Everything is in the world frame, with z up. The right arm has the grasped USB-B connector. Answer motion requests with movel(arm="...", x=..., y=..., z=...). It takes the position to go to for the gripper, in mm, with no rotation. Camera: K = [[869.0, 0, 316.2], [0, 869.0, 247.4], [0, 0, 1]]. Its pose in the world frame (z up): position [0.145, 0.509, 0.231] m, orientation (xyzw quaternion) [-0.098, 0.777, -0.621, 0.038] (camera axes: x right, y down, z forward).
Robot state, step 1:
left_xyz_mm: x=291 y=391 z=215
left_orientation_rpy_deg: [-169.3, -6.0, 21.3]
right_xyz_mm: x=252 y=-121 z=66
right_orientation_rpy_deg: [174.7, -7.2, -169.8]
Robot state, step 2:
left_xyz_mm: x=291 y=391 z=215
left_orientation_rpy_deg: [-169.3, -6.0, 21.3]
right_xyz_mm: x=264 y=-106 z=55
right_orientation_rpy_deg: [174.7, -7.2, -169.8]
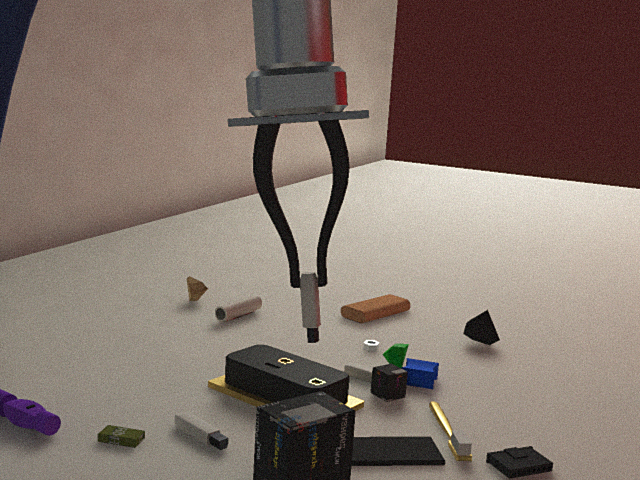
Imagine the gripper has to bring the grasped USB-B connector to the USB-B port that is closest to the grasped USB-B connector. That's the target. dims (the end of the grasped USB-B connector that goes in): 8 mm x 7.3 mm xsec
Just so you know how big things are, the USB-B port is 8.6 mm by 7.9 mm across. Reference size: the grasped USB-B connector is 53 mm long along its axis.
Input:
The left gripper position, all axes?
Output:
x=291 y=391 z=215

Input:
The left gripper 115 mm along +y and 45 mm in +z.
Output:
movel(arm="left", x=291, y=506, z=260)
